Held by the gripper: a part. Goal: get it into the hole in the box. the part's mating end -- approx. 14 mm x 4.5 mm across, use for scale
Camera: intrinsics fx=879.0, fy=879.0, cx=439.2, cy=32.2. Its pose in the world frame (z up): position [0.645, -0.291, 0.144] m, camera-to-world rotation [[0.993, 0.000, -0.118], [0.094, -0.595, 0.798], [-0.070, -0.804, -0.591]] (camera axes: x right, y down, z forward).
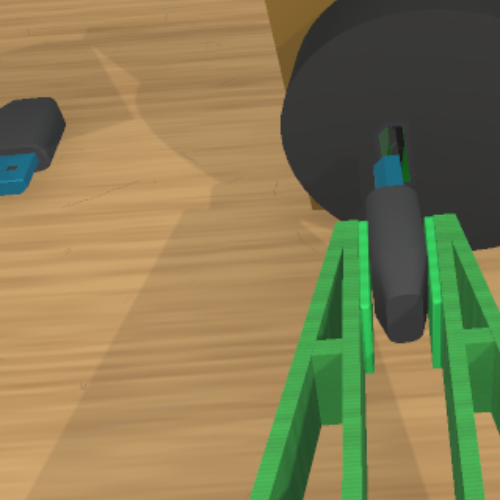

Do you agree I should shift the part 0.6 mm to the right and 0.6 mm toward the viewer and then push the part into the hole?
No. That move goes the wrong way. Swing the part's rear end 11 degrees to the left and 2 degrees away from the viewer, pivoting on its tip. Turn it 4 degrees anticlockwise, as seen from its rear end. Move the part 0.6 mm to the right and 0.6 mm away from the viewer. Then slide it straight in.
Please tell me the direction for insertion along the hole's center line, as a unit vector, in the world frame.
[-0.05, 1.00, 0.00]
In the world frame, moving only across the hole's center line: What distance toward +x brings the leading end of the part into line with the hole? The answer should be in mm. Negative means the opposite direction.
0.4
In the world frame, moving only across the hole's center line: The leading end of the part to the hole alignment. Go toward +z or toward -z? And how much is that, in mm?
-z, 0.7 mm
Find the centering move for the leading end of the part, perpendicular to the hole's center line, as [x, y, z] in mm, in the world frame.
[0.4, 0.0, -0.7]
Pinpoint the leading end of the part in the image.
(387, 183)
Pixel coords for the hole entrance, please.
(394, 154)
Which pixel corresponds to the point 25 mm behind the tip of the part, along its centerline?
(402, 298)
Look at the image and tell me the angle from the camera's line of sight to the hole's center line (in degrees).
45 degrees
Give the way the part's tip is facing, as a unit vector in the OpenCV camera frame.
[-0.14, -0.58, 0.80]
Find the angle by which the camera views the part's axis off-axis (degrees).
46 degrees
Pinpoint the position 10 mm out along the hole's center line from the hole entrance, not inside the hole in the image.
(389, 194)
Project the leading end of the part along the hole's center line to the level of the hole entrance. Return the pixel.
(391, 152)
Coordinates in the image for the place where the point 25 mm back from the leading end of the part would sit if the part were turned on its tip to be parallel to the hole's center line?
(371, 301)
